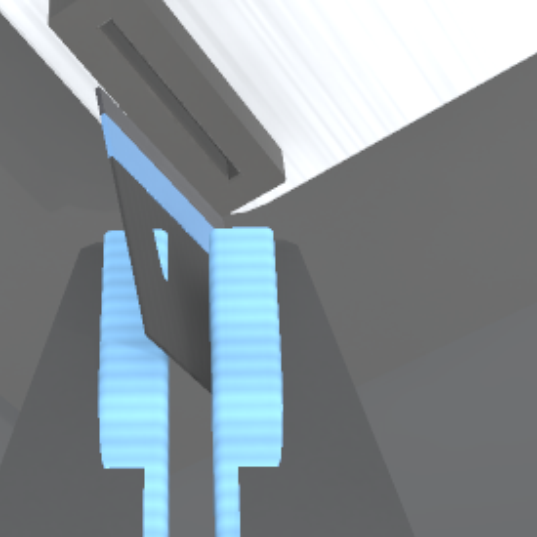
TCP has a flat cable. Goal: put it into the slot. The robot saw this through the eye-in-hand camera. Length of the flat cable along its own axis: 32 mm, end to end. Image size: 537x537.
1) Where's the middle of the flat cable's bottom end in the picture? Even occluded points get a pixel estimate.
(162, 157)
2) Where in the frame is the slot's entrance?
(173, 105)
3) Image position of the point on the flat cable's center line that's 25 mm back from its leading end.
(204, 338)
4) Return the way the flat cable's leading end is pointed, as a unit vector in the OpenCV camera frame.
[-0.14, -0.80, 0.58]
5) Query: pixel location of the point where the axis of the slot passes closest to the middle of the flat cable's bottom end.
(176, 161)
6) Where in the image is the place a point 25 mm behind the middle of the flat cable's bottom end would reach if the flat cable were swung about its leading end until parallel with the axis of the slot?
(170, 327)
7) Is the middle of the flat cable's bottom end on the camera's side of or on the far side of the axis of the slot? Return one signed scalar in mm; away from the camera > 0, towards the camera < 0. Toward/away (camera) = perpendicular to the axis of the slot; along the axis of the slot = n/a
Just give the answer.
-0.6
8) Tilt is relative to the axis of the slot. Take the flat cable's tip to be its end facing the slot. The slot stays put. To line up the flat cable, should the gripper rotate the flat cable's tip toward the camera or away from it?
Rotate the tip 4.4° away from the camera.
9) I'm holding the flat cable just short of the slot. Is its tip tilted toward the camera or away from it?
Toward the camera.
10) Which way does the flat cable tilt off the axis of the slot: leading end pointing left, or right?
Left
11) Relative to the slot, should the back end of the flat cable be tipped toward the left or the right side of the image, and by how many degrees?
Toward the left side, 7.1 degrees
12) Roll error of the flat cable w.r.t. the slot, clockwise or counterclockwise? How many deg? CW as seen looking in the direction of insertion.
Clockwise, 1.5°
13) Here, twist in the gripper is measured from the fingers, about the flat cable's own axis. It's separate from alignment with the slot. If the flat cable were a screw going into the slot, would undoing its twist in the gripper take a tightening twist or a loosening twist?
It would take a tightening twist of 31.9 degrees.
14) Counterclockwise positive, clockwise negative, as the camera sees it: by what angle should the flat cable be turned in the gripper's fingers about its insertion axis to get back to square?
-31.9°
